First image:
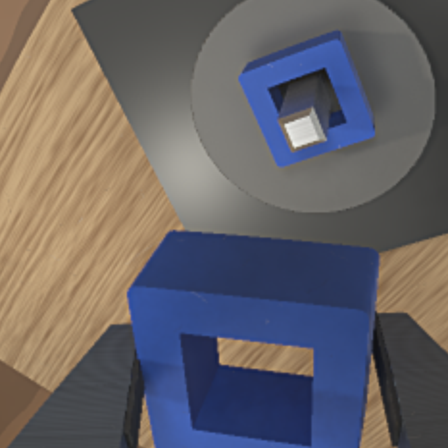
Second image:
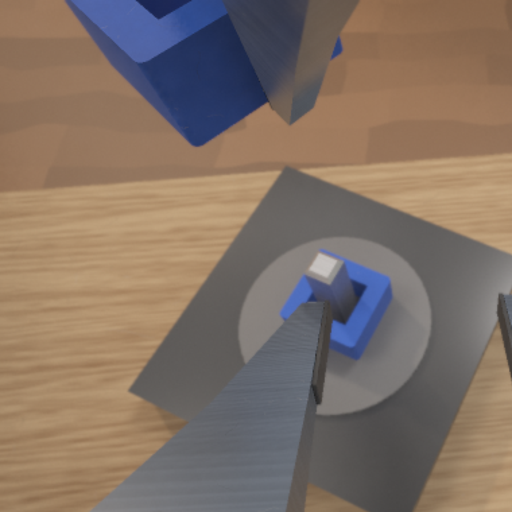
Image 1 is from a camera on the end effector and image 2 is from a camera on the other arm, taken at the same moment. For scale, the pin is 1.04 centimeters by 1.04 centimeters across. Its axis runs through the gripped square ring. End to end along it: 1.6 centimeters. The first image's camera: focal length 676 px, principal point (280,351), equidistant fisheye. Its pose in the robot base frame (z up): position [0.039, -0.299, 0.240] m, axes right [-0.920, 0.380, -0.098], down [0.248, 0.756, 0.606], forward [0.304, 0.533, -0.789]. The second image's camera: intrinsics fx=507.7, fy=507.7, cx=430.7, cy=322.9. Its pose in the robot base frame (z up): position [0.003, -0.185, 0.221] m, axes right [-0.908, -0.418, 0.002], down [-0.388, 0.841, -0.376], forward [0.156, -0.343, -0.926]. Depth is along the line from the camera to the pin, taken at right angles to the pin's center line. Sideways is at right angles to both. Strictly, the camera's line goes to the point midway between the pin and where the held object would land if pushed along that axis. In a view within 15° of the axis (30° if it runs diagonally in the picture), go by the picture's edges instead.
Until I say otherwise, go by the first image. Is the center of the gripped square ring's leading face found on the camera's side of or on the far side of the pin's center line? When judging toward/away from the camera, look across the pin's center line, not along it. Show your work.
The first image: leading end at (271,326), pin at (301,131)
The second image: leading end at (225,57), pin at (323,265)
Let g be the gap along the axis, d the offset away from the first image's camera, and s the offset to the right in the first image
s ≈ 1.9 mm
In the first image it looks 31.3 mm out along the axis: 0.33 g + 0.94 d - 0.01 s = 31.3
In the second image it looks 42.4 mm out along the axis: 0.51 g - 0.14 d - 0.85 s = 42.4
Solving: g = 87.1 mm, d = 2.8 mm
=> far side

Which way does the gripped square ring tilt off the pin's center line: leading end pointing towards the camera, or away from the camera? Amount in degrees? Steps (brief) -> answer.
Leading end at (271,326)
10 mm back along its center line: (257,365)
If it were straight, that would be at (264,365)
The difference has a component of 2.0 px away from the camera
At about 5.16 px/mm, that's 2.0 / 5.16 = 0.4 mm
Its back end leans asin(0.4 / 10) = 2° that way, so its leading end points towards the camera
=> towards, 2°

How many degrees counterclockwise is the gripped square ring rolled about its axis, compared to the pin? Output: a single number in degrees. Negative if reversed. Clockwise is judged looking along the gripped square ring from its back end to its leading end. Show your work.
Across its leading end, its midline runs from (175,315) to (373,338)
Matched to the pin, that would run from (185,345) to (368,305)
So it's rolled about 22° clockwise
=> -22

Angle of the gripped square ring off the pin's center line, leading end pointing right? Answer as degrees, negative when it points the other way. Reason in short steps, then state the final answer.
Leading end at (271,326)
10 mm back along its center line: (257,365)
If it were straight, that would be at (264,365)
The difference has a component of 6.6 px left
At about 6.64 px/mm, that's 6.6 / 6.64 = 1.0 mm
Its back end leans asin(1.0 / 10) = 6° that way, so its leading end points right
=> 6

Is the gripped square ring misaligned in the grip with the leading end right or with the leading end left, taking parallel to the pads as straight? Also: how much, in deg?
right, 14°
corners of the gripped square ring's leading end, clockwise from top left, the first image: (165,228), (380,247), (365,413), (185,389)
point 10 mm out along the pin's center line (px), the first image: (298,144)
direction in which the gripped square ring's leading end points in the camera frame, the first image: [0.20, -0.61, 0.76]
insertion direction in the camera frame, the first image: [0.10, -0.61, 0.79]
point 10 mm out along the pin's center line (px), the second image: (317,250)
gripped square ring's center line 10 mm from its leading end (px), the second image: (199,4)
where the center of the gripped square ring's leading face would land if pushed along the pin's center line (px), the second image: (318,272)
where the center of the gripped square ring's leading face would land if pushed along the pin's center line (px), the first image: (306,142)

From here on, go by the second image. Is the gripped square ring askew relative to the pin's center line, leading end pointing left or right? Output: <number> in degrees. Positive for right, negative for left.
3

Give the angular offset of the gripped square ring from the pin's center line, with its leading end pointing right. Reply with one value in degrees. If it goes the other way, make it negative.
3
